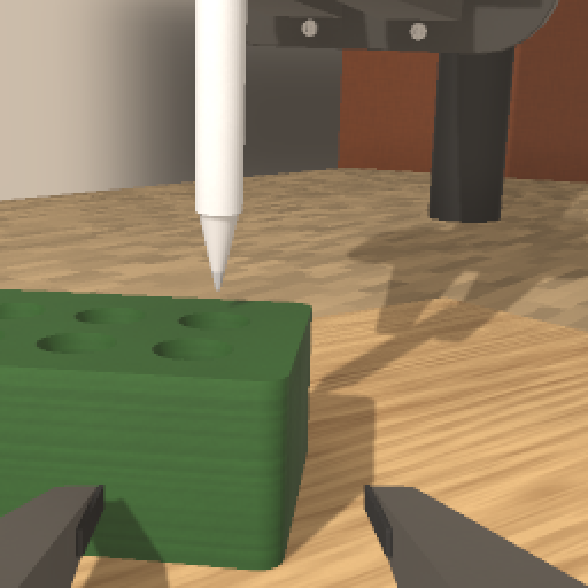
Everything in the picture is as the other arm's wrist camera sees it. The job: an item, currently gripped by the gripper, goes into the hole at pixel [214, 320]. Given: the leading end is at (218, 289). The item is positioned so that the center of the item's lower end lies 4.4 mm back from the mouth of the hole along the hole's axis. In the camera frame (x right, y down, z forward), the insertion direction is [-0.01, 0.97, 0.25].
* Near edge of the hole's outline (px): (214, 329)
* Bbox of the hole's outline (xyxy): [178, 312, 251, 329]
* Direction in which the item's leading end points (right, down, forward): [-0.02, 0.93, 0.36]
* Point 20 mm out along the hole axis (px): (215, 220)
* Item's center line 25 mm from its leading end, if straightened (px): (219, 167)
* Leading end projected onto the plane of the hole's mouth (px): (217, 310)
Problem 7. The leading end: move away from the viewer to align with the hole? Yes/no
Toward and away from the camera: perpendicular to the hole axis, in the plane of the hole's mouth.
No
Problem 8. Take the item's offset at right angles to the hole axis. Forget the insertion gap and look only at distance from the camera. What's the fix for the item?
Move it toward the camera.
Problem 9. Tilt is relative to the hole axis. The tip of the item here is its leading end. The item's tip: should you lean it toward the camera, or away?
toward
